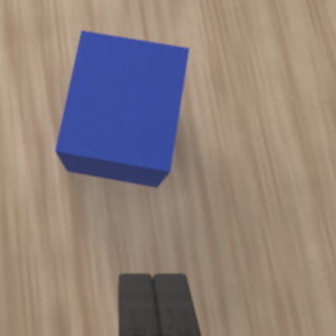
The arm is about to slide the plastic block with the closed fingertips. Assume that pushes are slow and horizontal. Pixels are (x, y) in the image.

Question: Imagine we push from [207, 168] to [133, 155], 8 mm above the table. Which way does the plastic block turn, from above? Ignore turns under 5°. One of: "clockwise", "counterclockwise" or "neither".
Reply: clockwise
